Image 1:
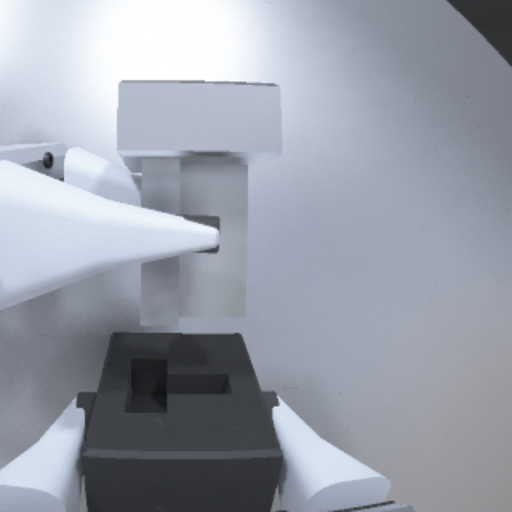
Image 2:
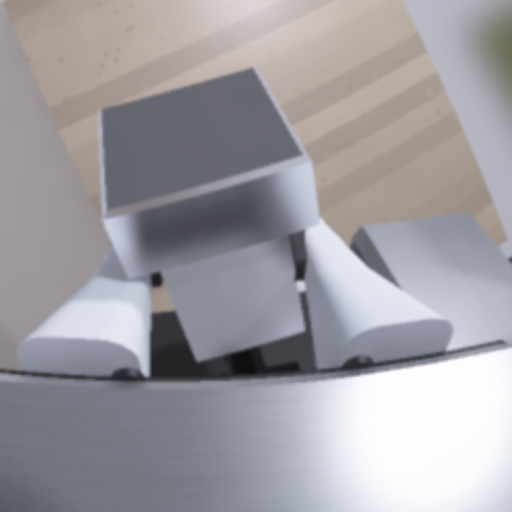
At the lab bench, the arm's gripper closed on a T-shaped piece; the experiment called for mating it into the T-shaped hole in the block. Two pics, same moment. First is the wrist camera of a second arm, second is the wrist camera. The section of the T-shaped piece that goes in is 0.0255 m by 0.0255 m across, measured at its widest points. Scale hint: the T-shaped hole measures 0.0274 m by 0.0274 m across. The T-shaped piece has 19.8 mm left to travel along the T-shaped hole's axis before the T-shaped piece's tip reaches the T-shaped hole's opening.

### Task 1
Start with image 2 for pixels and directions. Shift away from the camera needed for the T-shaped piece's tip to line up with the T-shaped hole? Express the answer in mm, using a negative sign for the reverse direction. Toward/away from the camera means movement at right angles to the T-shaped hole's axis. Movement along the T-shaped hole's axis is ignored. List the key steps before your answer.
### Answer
Image 2: tip at (239, 307), T-shaped hole at (243, 360)
Image 1: tip at (192, 314), T-shaped hole at (179, 383)
Let g be the gap along the axis, d the offset away from image 2's camera, and s the offset to the right in image 2
s ≈ -2.1 mm
In image 2 it looks 13.3 mm out along the axis: 0.58 g + 0.82 d + 0.01 s = 13.3
In image 1 it looks 17.6 mm out along the axis: 0.85 g - 0.11 d - 0.52 s = 17.6
Solving: g = 19.7 mm, d = 2.3 mm
=> -2.3
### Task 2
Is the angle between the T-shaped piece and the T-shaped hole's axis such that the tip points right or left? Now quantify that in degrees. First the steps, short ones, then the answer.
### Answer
Tip at (239, 307)
50 mm back along its center line: (194, 149)
If it were straight, that would be at (247, 138)
The difference has a component of 52.0 px left
At about 5.2 px/mm, that's 52.0 / 5.2 = 10.0 mm
Its back end leans asin(10.0 / 50) = 12° that way, so its tip points right
=> 12 deg right
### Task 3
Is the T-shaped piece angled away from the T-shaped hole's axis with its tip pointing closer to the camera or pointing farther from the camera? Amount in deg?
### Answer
3 deg farther
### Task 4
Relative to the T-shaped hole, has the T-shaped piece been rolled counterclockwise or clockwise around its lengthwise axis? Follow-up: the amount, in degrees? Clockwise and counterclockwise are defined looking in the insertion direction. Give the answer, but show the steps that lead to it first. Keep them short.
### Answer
Across its tip, its midline runs from (188, 320) to (289, 292)
Matched to the T-shaped hole, that would run from (188, 320) to (289, 292)
So it's rolled about 0°
=> 0 deg
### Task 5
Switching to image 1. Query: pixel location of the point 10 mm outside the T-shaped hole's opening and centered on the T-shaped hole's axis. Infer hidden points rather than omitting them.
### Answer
(180, 351)
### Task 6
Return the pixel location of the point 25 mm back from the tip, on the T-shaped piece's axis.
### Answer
(194, 215)
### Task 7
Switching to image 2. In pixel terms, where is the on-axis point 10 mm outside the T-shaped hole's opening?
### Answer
(245, 338)
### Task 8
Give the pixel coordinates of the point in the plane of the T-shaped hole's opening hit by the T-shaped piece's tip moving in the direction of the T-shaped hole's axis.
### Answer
(236, 353)
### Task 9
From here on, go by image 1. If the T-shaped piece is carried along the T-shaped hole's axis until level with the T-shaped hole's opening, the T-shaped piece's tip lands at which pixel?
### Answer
(189, 381)
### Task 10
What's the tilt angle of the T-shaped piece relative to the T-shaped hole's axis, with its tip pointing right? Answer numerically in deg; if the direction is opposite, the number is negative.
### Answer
1
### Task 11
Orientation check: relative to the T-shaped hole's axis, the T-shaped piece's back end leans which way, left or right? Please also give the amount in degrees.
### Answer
1 deg left
